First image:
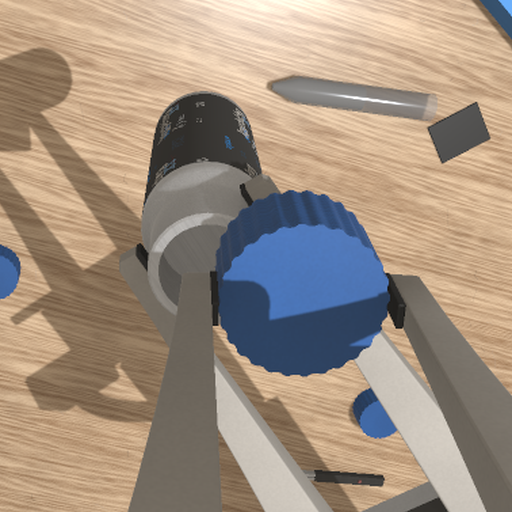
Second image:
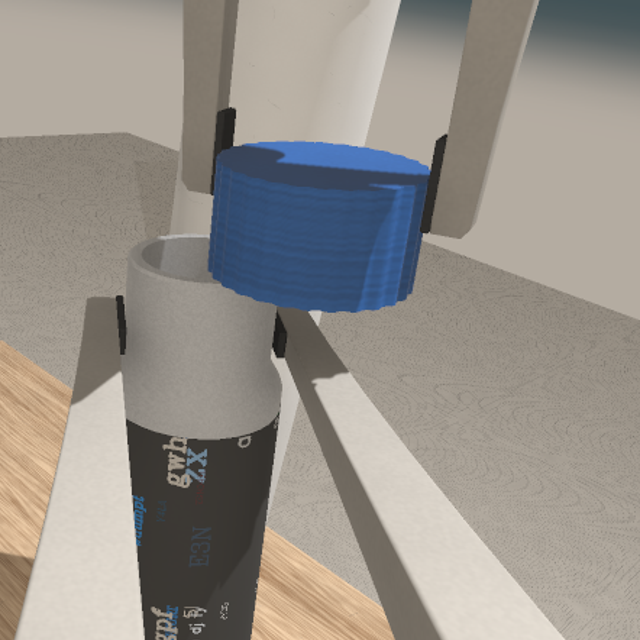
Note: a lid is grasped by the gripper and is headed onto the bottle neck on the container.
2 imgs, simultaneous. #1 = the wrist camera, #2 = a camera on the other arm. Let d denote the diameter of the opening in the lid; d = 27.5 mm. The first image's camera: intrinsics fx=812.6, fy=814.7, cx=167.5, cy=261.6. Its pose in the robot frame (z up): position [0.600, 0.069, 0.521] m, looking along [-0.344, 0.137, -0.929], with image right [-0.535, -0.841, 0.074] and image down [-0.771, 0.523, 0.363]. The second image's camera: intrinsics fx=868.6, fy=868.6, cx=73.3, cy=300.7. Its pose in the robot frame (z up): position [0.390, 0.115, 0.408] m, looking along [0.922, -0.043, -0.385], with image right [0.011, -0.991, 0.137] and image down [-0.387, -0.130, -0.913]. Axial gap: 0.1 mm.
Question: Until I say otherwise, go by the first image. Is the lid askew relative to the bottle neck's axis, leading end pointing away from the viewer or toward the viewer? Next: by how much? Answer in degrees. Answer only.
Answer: 0°
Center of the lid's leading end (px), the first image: [292, 263]
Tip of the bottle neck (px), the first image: [208, 271]
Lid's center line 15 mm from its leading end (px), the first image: [301, 295]
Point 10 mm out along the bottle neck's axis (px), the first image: [209, 292]
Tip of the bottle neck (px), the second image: [204, 256]
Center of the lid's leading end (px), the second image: [307, 273]
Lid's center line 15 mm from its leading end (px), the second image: [319, 185]
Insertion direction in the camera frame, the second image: [-0.02, 0.92, 0.38]
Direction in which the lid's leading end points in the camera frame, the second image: [-0.02, 0.92, 0.38]
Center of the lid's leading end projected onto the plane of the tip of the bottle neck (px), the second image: [307, 274]
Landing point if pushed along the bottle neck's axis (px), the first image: [292, 262]

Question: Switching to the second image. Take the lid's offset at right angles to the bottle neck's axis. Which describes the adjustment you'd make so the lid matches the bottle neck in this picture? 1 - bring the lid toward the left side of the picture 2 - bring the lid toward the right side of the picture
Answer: 1

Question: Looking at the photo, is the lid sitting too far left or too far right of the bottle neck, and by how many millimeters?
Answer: Too far right, 17.5 mm
